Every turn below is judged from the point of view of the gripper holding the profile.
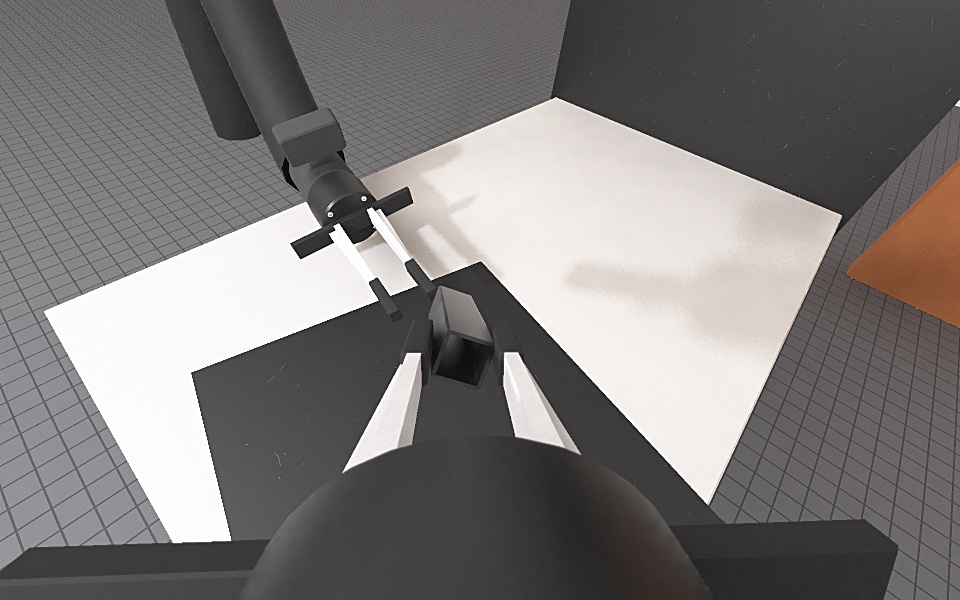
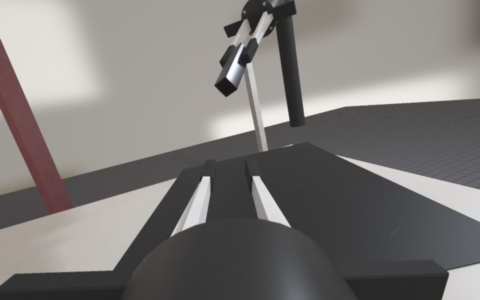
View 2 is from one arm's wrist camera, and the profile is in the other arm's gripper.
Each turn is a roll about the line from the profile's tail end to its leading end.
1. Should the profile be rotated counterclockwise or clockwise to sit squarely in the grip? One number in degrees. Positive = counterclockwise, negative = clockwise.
20
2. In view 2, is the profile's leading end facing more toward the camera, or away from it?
Toward
